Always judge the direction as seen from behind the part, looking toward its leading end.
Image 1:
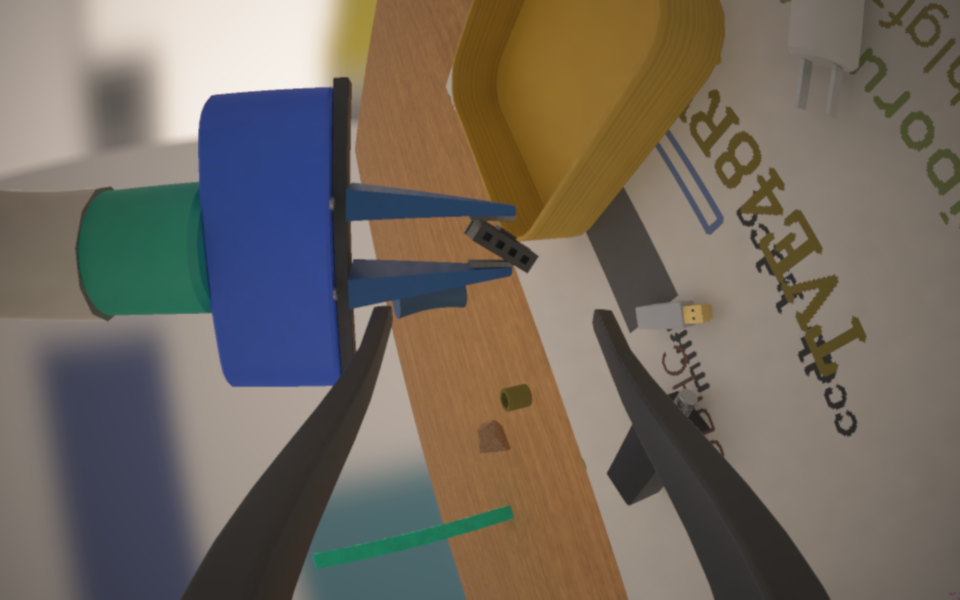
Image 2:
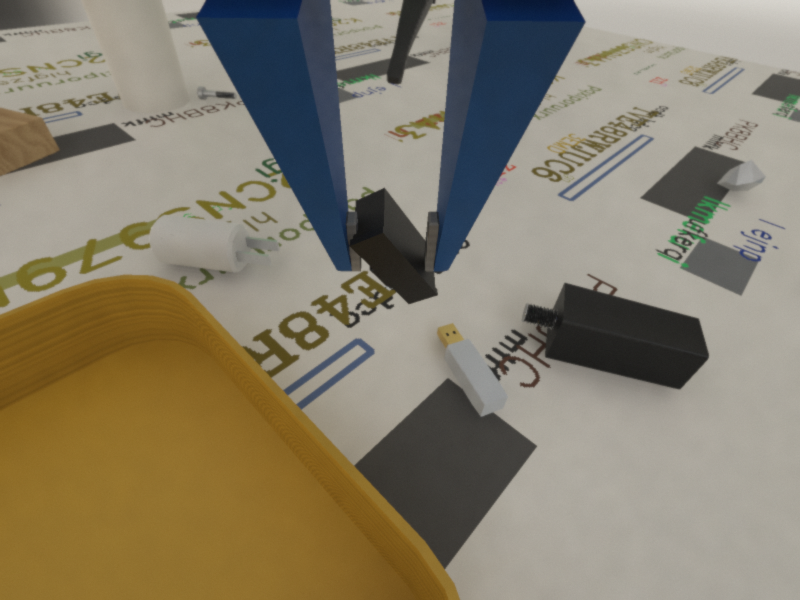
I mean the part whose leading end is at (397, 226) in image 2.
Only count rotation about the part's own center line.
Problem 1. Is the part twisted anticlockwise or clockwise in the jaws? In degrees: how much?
30° anticlockwise
